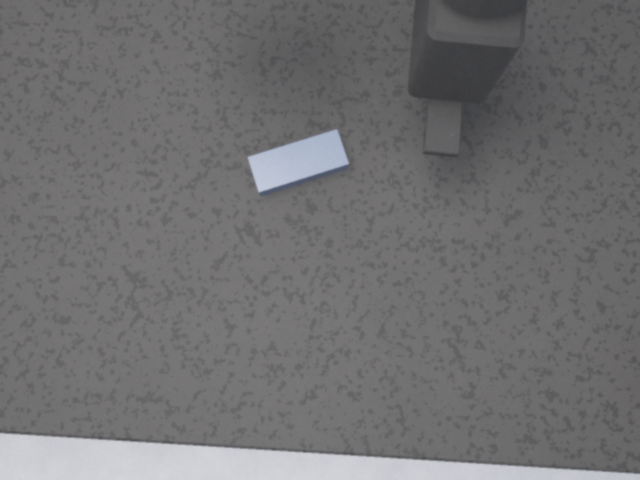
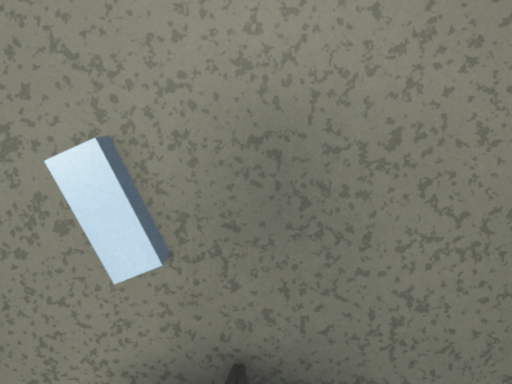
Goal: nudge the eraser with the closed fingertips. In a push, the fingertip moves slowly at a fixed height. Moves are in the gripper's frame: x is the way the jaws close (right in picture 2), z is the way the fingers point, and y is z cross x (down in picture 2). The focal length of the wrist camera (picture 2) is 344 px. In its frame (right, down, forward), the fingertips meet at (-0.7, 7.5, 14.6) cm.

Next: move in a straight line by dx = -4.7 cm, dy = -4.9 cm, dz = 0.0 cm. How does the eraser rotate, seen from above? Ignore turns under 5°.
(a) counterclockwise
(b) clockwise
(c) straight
b
